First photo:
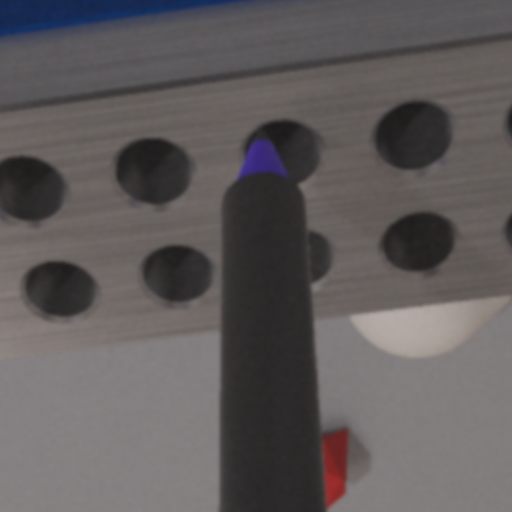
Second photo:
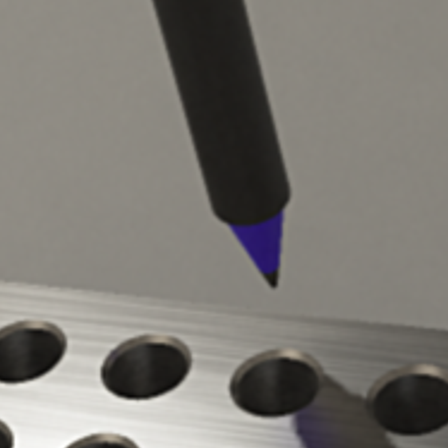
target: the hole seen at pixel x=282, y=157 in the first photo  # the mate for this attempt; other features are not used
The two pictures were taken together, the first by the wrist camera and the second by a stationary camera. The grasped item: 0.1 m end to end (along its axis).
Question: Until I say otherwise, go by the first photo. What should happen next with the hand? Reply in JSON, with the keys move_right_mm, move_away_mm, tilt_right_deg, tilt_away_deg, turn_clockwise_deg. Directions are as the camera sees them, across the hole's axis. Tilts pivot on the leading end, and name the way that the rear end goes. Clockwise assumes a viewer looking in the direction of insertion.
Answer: {"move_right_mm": 3.2, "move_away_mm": 10.9, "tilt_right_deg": 1, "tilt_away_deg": -3, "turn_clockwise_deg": 0}
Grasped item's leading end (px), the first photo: (261, 132)
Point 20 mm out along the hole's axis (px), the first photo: (288, 229)
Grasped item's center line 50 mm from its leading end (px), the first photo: (268, 362)
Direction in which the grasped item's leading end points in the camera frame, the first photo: [-0.02, -0.75, 0.66]
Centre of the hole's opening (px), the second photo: (276, 382)
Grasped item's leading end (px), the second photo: (274, 285)
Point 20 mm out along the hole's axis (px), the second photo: (255, 287)
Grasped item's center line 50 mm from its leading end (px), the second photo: (205, 29)
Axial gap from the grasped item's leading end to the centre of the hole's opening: 9.7 mm
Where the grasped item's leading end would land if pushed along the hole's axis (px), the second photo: (283, 330)
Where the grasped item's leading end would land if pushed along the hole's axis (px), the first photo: (259, 99)
